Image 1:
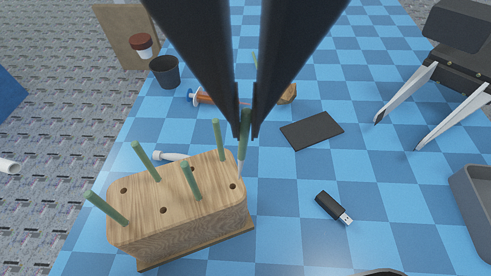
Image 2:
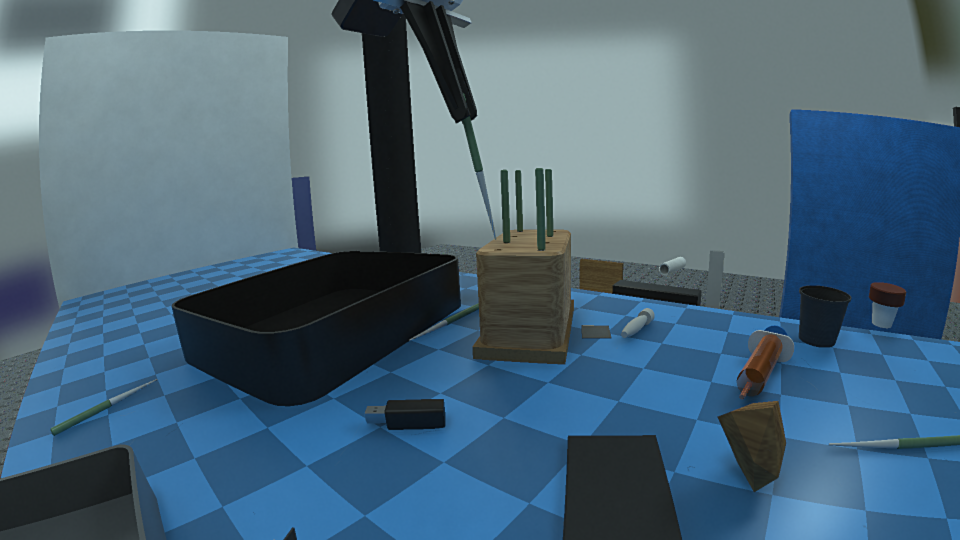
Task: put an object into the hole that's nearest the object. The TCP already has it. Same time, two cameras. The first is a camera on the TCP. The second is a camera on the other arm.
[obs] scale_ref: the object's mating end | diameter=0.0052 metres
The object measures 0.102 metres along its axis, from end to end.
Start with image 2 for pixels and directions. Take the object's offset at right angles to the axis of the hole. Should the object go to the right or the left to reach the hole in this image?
The right
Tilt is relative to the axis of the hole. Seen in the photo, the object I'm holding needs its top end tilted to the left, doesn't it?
No
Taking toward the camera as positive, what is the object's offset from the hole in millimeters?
6 mm
